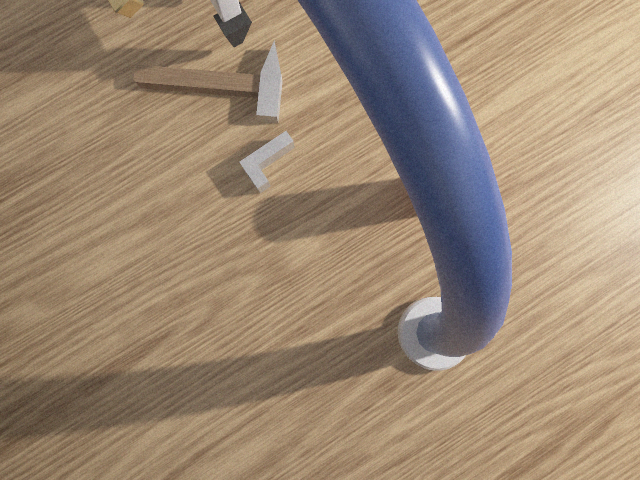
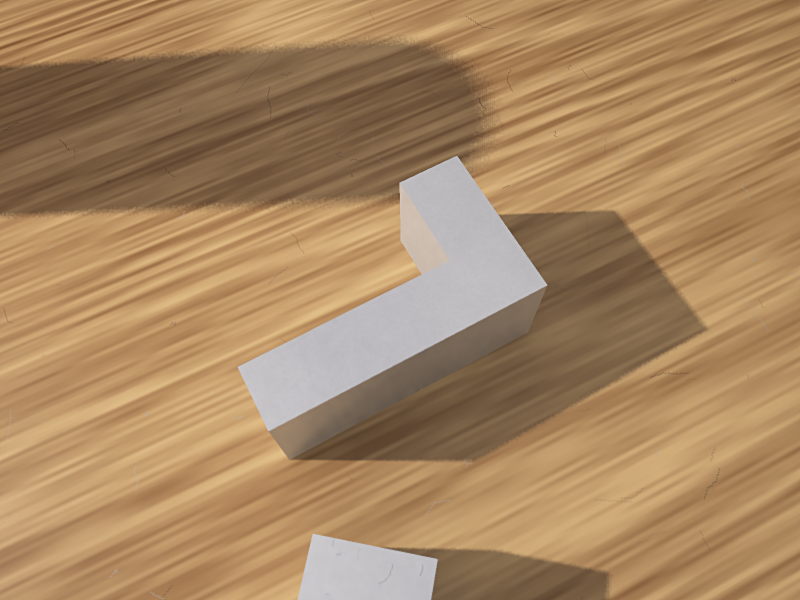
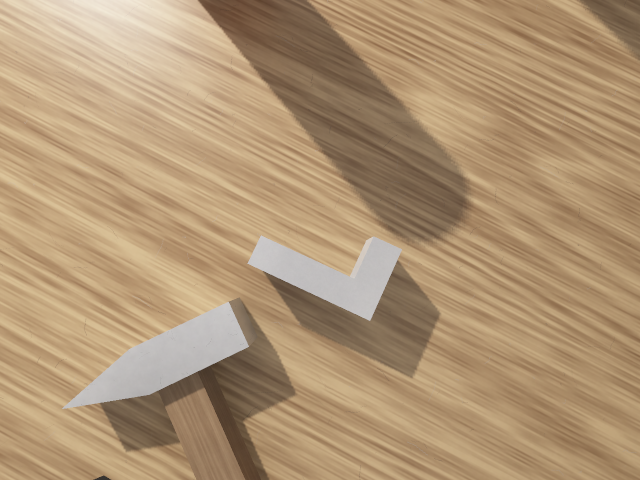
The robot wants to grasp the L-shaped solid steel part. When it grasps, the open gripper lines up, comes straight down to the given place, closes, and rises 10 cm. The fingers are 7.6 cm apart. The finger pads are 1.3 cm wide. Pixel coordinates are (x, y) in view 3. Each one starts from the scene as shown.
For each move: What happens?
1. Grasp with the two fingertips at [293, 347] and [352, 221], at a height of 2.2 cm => It's held firmly, and lifts cleanly.
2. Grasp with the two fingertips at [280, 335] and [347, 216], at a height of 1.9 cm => It's held firmly, and lifts cleanly.
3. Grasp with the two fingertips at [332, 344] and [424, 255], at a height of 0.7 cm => It slips out as the fingers close.
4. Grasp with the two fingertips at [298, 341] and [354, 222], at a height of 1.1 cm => It's held firmly, and lifts cleanly.
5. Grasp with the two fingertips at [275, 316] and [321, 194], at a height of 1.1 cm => It's held firmly, and lifts cleanly.
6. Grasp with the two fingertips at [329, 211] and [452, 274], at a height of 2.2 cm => It's held firmly, and lifts cleanly.
